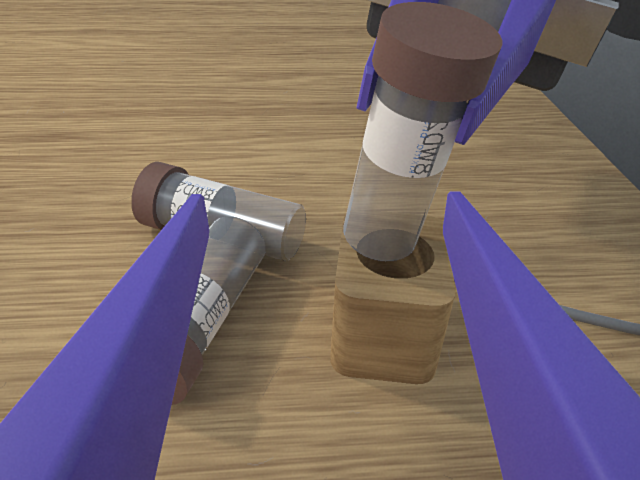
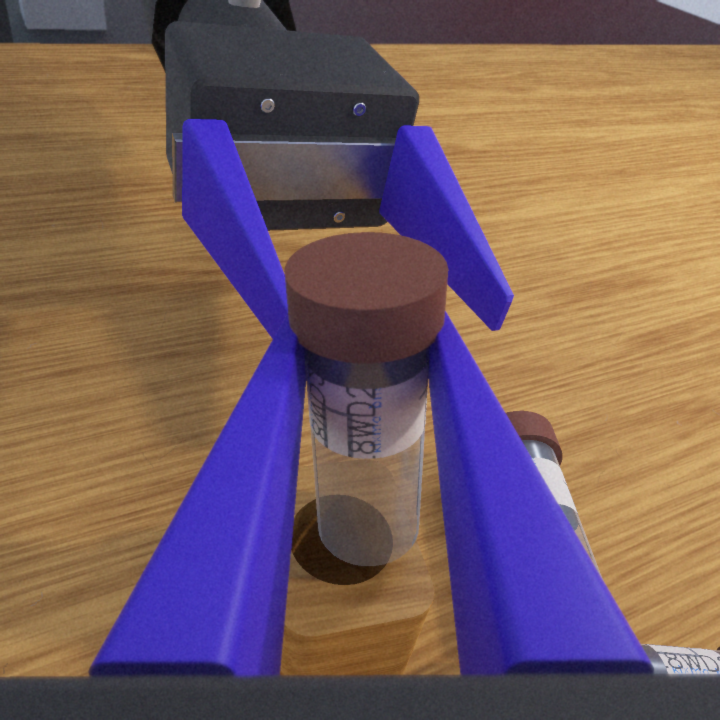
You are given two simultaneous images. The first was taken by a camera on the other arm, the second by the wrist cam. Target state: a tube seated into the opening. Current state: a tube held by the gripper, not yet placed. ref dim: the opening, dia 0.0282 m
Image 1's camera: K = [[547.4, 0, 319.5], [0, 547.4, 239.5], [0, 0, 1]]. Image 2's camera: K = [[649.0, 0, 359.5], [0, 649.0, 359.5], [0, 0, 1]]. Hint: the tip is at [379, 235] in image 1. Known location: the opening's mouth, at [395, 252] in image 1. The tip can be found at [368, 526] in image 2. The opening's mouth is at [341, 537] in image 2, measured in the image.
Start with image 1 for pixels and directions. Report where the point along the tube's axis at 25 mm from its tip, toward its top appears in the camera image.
[395, 181]
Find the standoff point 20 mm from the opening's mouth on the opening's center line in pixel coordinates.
[402, 206]
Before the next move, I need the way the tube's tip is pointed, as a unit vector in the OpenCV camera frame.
[-0.13, 0.69, 0.71]
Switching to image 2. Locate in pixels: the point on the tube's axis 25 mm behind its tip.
[367, 458]
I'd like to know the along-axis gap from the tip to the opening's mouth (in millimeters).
5.8
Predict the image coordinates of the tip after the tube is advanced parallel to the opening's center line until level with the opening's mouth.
[365, 538]
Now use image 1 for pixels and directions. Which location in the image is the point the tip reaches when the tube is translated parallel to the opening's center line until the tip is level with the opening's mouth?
[377, 248]
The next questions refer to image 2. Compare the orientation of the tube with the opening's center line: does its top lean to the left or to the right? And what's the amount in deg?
9° left
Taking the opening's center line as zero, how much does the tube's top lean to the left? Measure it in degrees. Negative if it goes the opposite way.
9
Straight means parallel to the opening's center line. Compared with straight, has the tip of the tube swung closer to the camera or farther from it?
closer
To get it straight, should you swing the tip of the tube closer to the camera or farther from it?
farther
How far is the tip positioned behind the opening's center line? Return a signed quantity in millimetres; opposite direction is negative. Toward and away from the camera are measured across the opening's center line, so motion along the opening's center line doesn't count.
1.2
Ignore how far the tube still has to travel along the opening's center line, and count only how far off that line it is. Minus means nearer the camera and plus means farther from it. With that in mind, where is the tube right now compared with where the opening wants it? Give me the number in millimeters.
+1.2 mm
